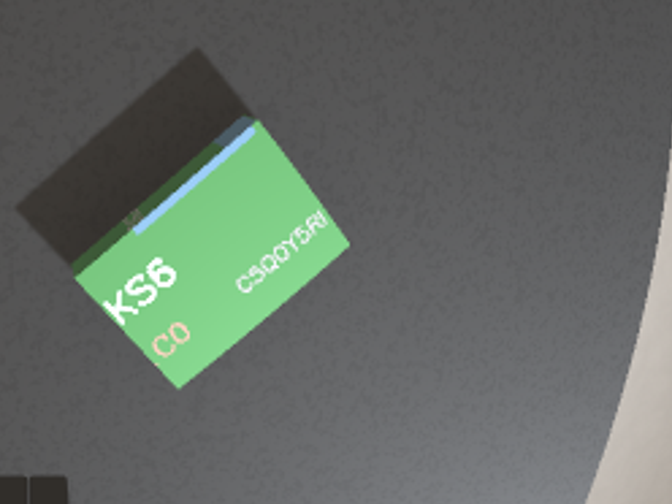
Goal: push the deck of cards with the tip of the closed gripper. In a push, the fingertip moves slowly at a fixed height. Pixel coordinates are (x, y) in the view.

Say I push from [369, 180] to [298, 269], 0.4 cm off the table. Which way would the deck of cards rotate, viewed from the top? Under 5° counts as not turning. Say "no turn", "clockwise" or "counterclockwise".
clockwise
